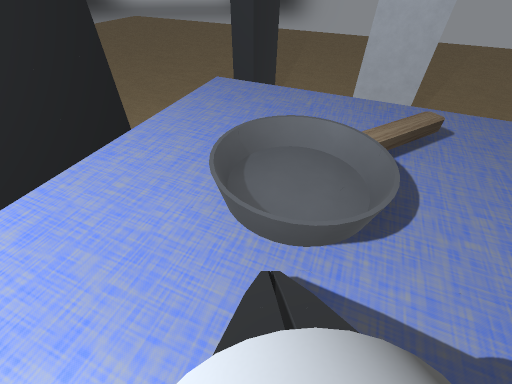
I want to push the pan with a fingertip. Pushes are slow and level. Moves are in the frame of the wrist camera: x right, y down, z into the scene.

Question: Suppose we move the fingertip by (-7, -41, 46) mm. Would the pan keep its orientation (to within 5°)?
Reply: No.

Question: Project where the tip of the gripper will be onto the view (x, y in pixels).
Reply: (257, 204)

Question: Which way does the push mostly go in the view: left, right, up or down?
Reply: up

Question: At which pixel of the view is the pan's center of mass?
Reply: (306, 174)

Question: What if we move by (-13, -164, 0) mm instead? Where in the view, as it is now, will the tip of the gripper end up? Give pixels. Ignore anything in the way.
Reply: (248, 0)

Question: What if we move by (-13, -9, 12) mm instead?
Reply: (248, 258)
